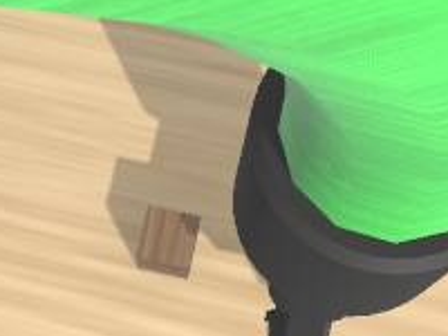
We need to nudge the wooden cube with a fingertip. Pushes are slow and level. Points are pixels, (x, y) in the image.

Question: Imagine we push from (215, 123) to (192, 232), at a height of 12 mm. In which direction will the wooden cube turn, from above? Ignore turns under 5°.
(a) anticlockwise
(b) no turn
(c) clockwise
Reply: c
